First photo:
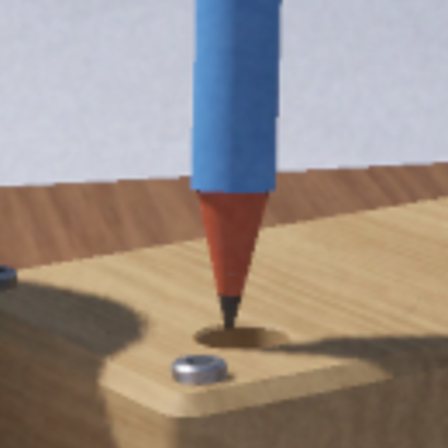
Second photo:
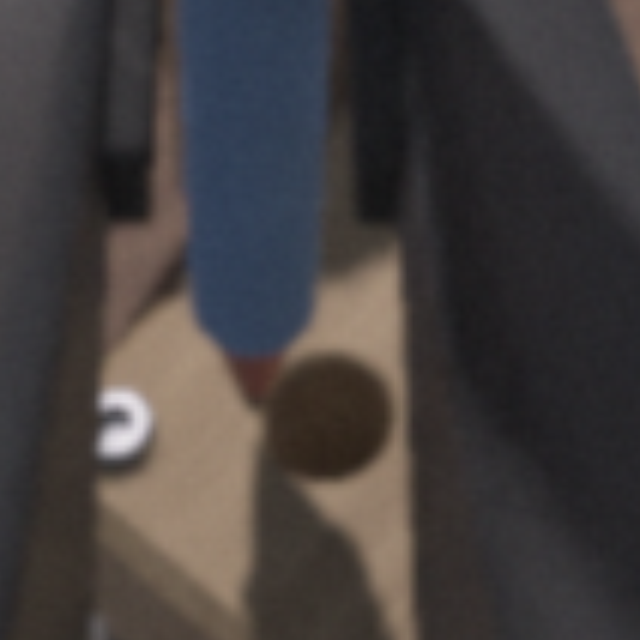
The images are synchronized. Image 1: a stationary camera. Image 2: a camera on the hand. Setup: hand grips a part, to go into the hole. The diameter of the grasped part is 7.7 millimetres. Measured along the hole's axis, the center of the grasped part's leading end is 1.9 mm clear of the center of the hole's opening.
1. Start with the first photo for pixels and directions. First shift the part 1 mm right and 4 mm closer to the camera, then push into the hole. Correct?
Not yet. That move goes the wrong way. Swing the part's rear end 3° left and 9° closer to the camera, pivoting on its bottom. Shift the part 1 mm right and 4 mm farther from the camera. Then guide it straight in.
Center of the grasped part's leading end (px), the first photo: (229, 329)
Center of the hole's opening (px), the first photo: (243, 335)
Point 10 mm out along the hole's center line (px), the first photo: (241, 229)
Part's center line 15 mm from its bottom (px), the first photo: (234, 162)
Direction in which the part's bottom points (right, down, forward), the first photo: [-0.02, 0.98, 0.19]
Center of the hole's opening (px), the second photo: (327, 415)
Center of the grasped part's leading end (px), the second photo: (253, 407)
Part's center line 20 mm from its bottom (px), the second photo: (253, 228)
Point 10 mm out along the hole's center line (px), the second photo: (305, 333)
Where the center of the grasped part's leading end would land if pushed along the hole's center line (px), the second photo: (258, 422)
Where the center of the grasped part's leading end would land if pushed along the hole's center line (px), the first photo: (229, 349)
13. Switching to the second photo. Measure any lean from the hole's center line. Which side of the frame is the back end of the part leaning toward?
Right
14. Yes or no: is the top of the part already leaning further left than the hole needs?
no
